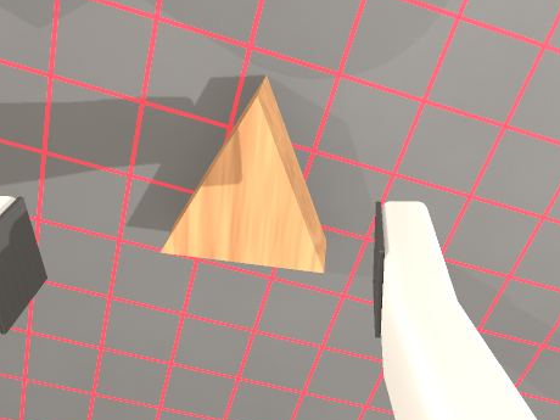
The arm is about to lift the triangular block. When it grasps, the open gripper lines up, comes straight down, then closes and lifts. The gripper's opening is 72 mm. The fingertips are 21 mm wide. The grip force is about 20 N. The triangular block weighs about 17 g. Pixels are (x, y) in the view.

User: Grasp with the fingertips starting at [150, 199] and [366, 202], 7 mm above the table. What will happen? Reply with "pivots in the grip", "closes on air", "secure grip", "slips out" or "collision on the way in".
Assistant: secure grip
